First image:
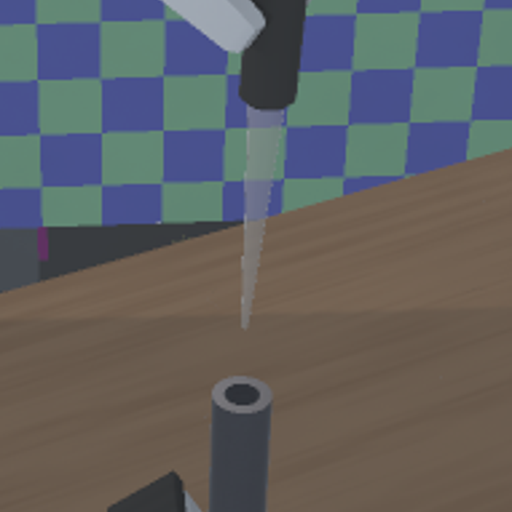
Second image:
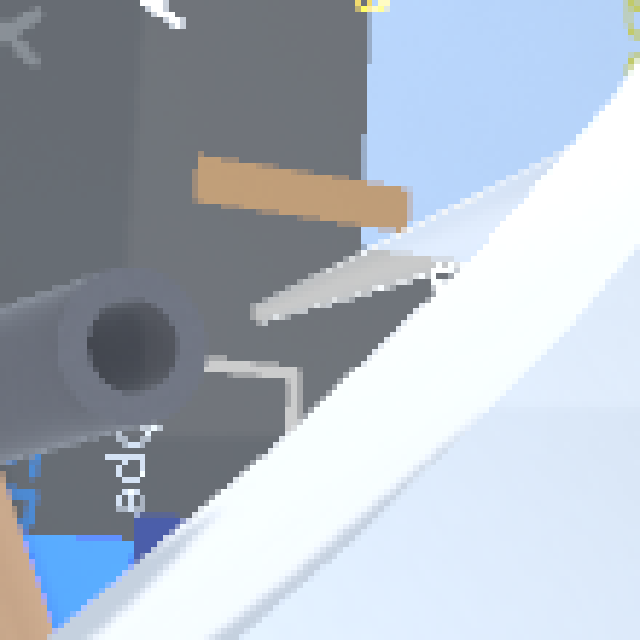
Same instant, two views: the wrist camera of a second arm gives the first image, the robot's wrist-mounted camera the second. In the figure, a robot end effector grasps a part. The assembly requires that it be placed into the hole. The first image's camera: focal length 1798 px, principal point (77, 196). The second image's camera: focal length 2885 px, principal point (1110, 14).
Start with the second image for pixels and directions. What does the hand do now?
Tilt the part's tail end 2 degrees toward the bottom of the picture, pivoting on its tip. Shift the part 0.6 mm nearer to the camera. Then slide it straight in.
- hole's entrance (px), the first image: (242, 394)
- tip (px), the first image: (244, 326)
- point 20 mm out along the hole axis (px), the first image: (245, 306)
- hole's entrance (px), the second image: (133, 345)
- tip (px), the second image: (260, 313)
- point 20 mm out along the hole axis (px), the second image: (281, 299)
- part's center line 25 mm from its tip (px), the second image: (475, 230)
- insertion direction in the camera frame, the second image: [-0.71, 0.23, 0.67]
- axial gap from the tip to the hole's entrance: 16.1 mm
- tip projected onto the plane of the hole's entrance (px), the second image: (142, 349)
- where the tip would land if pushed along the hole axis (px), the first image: (241, 396)
